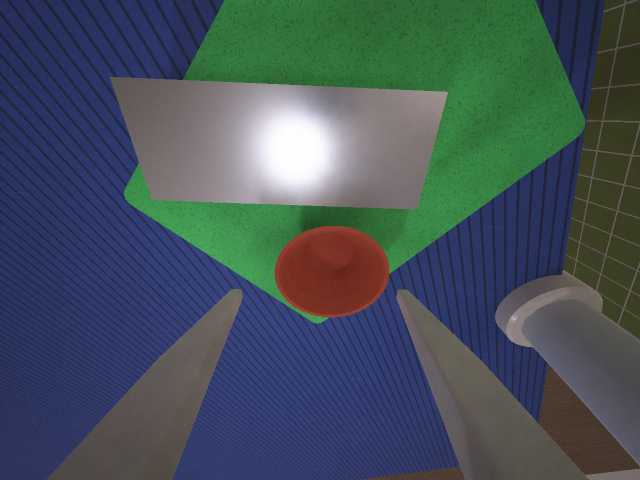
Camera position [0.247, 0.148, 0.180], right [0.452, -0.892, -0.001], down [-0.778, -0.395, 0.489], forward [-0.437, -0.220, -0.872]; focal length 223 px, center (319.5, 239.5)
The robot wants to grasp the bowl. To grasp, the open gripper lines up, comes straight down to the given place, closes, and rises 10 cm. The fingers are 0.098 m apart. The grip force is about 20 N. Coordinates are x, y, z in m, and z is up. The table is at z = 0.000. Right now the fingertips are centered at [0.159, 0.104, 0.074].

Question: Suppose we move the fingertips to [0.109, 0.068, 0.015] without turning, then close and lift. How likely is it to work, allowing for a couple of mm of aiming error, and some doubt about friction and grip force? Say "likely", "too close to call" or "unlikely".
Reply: unlikely
